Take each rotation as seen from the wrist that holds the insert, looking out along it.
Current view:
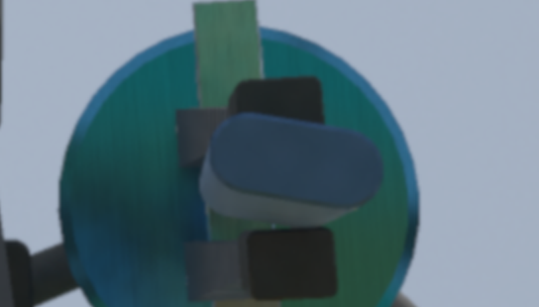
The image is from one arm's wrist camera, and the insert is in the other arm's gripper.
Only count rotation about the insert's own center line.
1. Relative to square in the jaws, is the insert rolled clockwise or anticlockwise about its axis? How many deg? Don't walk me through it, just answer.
12.7° anticlockwise
